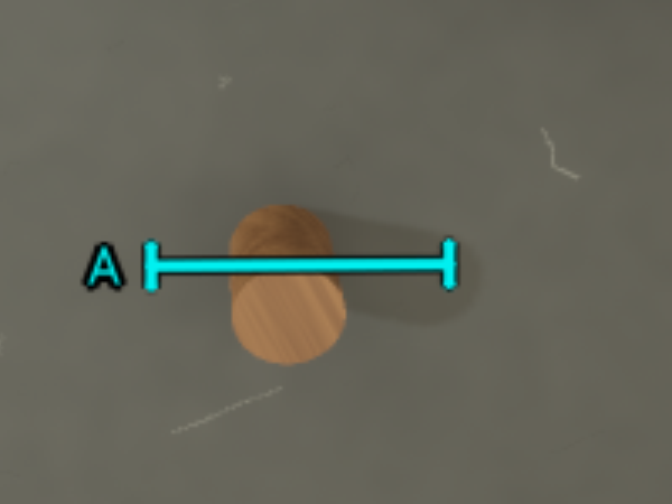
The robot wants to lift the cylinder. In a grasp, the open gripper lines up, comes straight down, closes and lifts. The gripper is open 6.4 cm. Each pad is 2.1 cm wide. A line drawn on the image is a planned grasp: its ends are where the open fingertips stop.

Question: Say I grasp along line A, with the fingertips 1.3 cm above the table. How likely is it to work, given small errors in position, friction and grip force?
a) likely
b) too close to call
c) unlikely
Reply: a
